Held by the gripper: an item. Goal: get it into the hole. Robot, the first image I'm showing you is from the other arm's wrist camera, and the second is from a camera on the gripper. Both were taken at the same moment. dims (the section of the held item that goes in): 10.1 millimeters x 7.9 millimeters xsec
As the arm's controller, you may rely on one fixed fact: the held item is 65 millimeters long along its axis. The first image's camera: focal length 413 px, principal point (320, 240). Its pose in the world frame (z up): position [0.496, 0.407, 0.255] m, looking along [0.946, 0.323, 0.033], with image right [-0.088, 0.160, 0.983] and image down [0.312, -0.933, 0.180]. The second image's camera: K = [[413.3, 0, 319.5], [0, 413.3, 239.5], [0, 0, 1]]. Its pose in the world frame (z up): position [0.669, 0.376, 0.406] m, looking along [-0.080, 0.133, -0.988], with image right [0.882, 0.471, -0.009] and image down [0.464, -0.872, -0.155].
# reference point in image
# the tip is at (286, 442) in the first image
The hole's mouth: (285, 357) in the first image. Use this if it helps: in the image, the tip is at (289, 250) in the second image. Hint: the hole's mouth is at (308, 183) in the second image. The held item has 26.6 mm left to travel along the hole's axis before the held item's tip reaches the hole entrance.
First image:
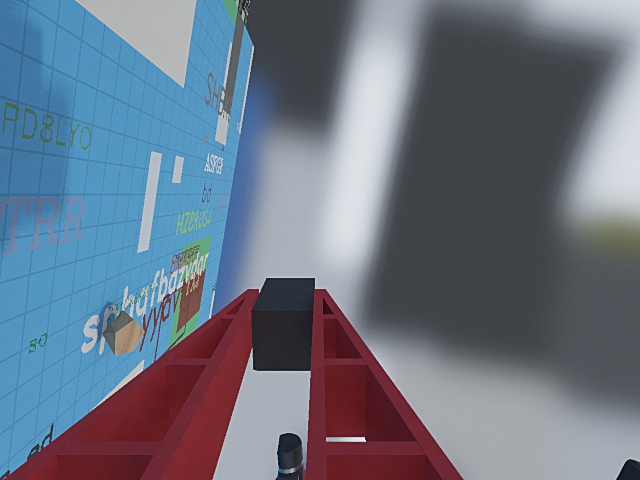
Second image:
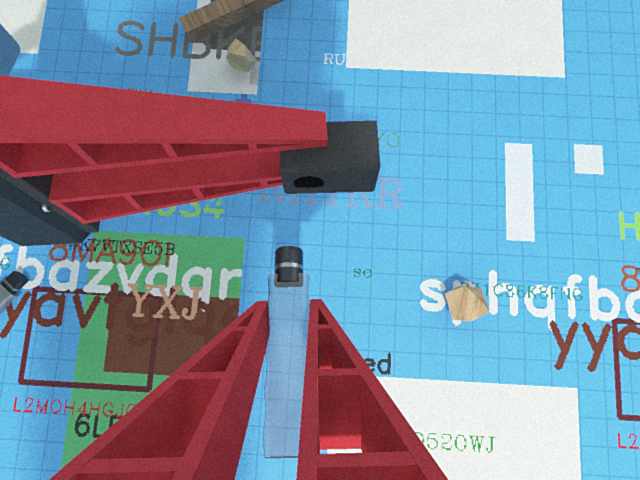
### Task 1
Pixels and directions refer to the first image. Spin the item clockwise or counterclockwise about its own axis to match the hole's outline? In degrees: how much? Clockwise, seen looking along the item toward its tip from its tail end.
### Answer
0.0 deg
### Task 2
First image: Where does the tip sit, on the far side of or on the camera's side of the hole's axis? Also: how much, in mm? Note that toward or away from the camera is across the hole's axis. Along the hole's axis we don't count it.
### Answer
camera's side, 7.4 mm
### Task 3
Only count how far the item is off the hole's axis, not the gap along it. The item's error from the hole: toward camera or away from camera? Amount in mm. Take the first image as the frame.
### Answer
Toward camera, 7.4 mm.
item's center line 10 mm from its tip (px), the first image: (289, 468)
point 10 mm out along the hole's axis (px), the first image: (286, 384)
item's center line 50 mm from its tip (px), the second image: (287, 402)
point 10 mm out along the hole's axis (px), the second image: (309, 208)
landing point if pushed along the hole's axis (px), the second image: (289, 183)
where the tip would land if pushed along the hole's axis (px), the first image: (285, 368)
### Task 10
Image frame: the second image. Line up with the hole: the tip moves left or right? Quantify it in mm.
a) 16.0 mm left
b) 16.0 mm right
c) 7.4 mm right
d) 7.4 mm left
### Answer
c
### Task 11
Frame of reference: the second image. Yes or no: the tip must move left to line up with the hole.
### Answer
no
